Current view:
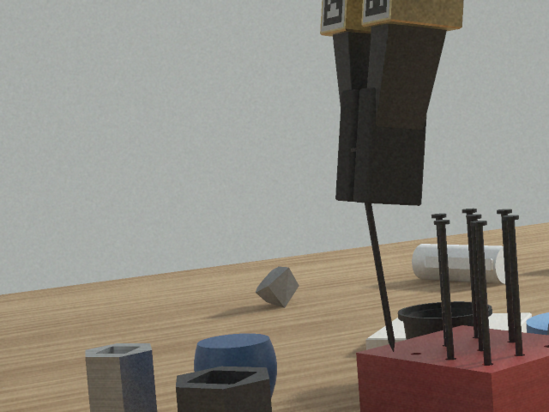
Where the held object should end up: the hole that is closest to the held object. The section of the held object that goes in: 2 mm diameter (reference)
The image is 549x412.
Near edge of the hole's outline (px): [416, 355]
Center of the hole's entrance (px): [416, 353]
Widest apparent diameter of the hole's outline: 11 px
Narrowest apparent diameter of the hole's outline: 2 px
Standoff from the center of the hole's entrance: 2 mm
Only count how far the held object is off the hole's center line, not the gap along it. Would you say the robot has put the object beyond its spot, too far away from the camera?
No
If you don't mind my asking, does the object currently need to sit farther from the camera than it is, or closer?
farther
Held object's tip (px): [393, 351]
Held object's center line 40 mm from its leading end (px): [369, 211]
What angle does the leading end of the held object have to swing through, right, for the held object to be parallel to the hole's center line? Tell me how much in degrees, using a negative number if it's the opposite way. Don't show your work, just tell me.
-5.7
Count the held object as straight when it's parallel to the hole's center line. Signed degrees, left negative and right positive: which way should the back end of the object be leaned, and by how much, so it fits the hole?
+5.7°
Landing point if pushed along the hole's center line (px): [393, 357]
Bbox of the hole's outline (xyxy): [410, 352, 421, 355]
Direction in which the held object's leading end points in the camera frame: [0.17, 0.98, 0.05]
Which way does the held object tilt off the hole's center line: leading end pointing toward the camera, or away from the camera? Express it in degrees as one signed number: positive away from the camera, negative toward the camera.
-0.8
